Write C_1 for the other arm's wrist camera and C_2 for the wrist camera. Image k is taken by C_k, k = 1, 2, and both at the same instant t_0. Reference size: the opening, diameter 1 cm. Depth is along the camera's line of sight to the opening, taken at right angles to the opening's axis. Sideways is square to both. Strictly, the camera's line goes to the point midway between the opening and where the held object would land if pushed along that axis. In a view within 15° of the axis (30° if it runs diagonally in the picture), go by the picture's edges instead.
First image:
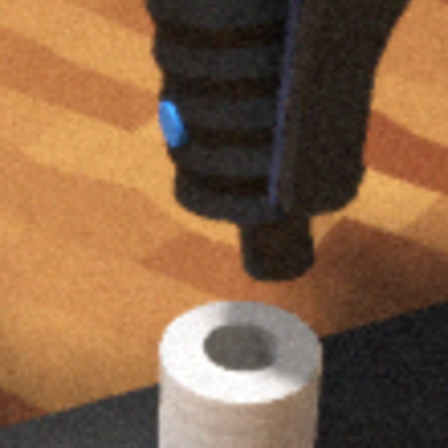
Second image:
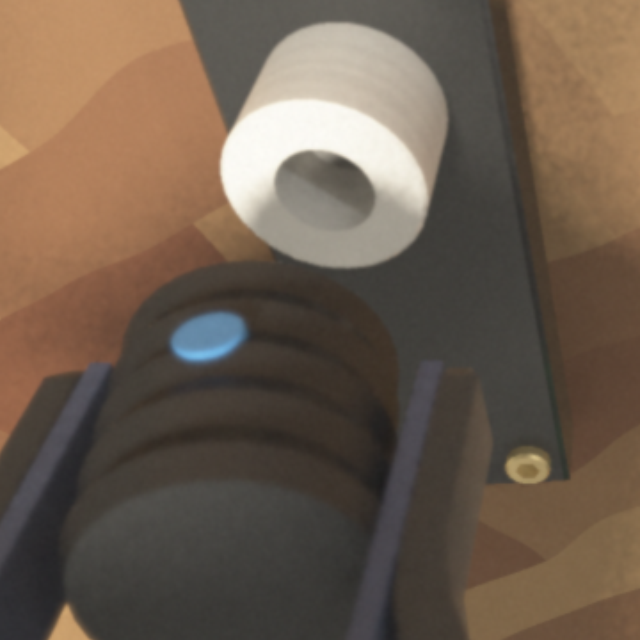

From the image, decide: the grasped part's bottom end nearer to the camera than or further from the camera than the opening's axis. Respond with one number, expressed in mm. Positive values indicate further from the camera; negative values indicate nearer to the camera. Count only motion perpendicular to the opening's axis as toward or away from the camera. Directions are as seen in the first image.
-0.9
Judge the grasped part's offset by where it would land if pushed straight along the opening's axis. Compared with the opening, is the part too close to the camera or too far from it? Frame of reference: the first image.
Too close
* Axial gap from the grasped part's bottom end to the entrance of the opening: 13.6 mm
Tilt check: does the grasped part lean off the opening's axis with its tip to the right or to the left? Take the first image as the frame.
Right
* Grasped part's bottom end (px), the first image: (278, 265)
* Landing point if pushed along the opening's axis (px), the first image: (272, 353)
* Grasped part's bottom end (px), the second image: (275, 299)
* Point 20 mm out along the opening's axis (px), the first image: (249, 214)
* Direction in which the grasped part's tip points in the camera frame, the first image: [0.12, 0.86, 0.49]
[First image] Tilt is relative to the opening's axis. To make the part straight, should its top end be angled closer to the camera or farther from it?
It should be angled closer to the camera.
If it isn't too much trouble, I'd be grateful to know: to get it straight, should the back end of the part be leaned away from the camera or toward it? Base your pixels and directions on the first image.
Toward
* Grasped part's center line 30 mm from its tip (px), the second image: (243, 516)
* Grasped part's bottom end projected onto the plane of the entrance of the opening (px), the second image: (306, 216)
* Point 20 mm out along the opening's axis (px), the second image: (279, 317)
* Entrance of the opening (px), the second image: (325, 191)
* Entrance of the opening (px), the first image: (241, 347)
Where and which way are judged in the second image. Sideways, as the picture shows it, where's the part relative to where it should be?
Too far left
